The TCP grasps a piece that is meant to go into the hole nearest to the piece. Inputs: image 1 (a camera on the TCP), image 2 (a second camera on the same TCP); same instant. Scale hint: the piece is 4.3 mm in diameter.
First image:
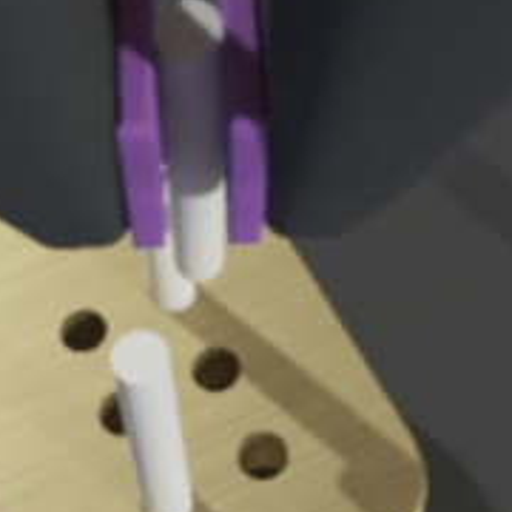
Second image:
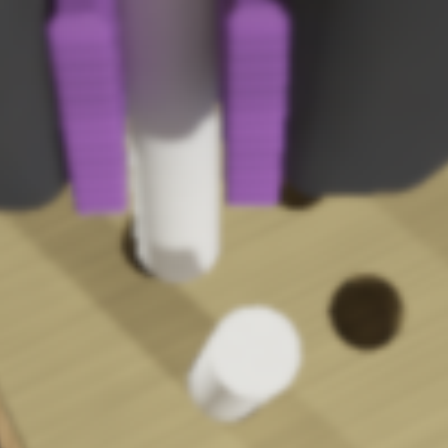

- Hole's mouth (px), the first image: (215, 369)
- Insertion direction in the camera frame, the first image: [0.07, 0.65, 0.76]

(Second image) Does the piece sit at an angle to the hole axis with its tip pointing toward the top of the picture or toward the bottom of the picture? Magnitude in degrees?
Down, 12°
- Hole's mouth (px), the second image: (158, 239)
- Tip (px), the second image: (178, 243)

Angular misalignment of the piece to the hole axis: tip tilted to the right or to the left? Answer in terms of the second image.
Right
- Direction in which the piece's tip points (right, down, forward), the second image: [0.02, 0.47, 0.88]

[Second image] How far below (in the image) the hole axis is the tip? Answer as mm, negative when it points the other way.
2.0

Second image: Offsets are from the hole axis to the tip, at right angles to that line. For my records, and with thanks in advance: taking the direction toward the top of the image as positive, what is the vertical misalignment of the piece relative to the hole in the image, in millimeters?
-2.0 mm
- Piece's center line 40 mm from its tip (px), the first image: (188, 43)
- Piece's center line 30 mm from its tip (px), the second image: (167, 17)
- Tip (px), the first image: (197, 257)
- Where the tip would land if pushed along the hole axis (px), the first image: (208, 349)

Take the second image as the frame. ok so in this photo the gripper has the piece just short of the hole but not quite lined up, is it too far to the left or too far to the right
too far to the right

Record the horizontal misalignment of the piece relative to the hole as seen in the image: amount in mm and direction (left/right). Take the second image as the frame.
0.7 mm right
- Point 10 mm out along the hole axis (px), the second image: (162, 220)
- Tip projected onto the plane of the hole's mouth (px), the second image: (169, 273)
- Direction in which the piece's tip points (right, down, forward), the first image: [0.02, 0.47, 0.88]
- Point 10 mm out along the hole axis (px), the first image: (210, 316)
